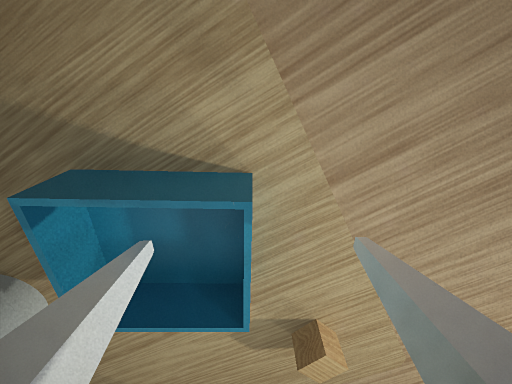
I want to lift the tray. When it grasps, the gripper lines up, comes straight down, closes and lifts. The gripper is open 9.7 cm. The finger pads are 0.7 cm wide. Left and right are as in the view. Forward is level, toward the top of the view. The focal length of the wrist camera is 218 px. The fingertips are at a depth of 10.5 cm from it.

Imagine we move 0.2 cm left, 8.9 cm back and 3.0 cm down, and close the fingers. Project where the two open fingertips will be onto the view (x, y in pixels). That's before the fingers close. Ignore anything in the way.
(189, 311) and (313, 309)

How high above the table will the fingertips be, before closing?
1.5 cm

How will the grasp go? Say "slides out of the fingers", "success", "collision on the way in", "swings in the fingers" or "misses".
misses
